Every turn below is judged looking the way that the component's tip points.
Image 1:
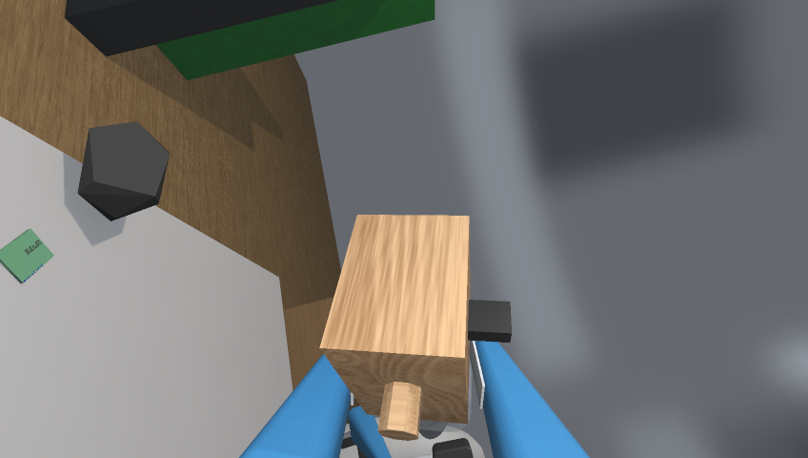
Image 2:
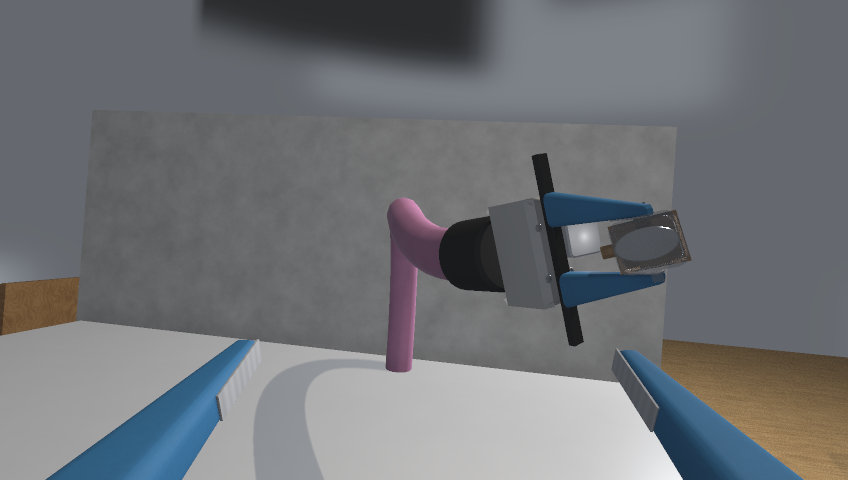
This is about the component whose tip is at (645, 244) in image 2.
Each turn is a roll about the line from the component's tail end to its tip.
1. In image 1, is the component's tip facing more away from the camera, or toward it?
Away
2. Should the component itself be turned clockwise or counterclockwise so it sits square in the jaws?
Counterclockwise
